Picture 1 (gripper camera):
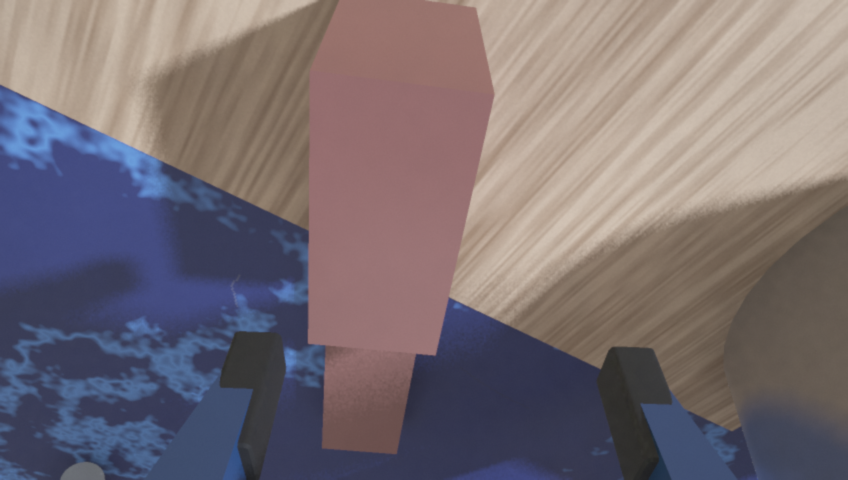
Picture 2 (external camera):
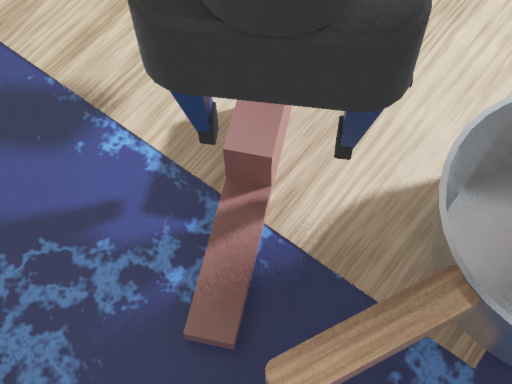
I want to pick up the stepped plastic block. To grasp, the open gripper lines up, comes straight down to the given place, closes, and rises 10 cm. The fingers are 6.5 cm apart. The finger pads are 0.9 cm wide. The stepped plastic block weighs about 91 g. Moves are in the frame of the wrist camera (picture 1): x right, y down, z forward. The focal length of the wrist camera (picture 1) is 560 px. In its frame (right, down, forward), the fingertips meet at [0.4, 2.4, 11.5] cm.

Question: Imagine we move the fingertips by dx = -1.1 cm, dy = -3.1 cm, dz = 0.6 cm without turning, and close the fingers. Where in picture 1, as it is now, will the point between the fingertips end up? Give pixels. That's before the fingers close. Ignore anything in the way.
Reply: [394, 207]

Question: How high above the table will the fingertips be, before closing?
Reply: 2.4 cm

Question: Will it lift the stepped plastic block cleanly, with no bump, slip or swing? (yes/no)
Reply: yes

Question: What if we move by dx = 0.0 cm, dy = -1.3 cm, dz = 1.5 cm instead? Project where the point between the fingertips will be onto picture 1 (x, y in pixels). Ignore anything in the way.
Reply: [442, 289]

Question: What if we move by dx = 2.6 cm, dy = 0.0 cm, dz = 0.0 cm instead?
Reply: [573, 357]
